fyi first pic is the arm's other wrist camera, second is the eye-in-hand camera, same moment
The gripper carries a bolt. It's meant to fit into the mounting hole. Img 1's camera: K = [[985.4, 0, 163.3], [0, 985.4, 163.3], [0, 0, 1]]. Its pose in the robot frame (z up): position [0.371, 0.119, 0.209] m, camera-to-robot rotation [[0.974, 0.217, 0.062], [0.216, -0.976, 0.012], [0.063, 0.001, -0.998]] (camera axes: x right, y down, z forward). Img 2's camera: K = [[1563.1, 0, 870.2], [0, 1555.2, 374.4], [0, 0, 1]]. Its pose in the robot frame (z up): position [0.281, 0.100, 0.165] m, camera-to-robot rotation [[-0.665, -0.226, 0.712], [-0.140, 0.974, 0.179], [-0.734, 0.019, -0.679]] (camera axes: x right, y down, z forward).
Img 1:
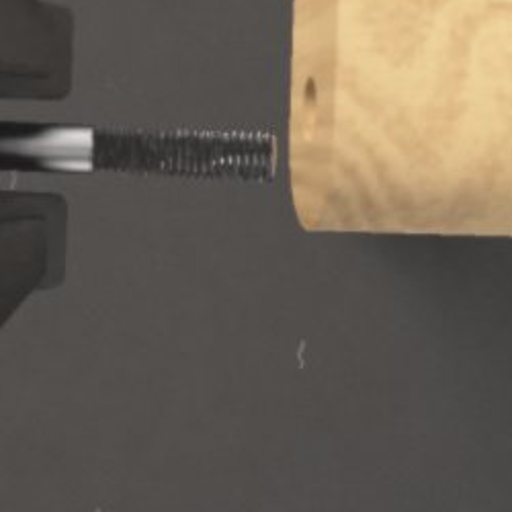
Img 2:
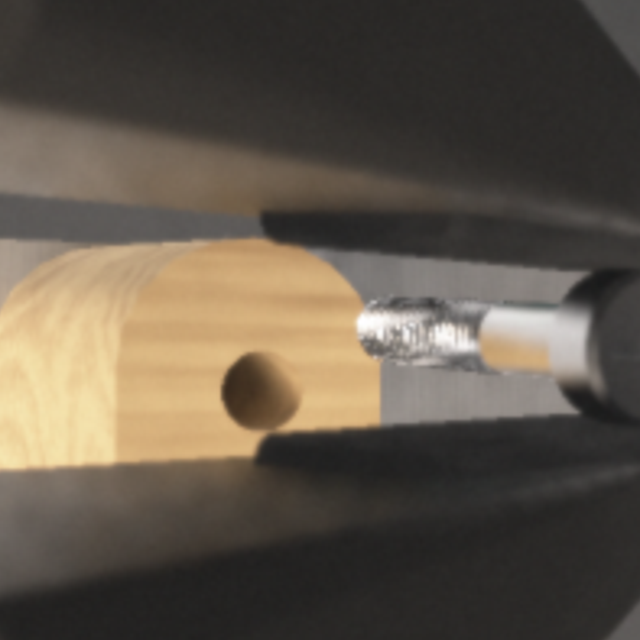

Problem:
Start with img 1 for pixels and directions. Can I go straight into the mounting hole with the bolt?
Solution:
No. Shift the bolt 4.7 mm up in the image and 8.3 mm toward the camera. Then slide it straight in.
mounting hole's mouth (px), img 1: (309, 108)
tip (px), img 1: (272, 157)
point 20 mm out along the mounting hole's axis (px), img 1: (86, 100)
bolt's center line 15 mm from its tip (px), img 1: (119, 151)
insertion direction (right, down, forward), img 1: [1.00, 0.03, 0.06]
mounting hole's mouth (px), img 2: (262, 391)
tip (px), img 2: (386, 329)
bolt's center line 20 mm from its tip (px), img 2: (529, 339)
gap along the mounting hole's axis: 1.7 mm
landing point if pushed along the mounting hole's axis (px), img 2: (376, 329)
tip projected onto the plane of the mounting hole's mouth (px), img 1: (289, 158)
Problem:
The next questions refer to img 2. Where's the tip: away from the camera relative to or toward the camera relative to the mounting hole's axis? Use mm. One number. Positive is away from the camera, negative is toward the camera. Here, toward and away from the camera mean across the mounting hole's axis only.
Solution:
8.0
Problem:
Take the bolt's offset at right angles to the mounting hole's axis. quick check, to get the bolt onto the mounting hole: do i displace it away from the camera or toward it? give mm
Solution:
toward the camera, 8.0 mm
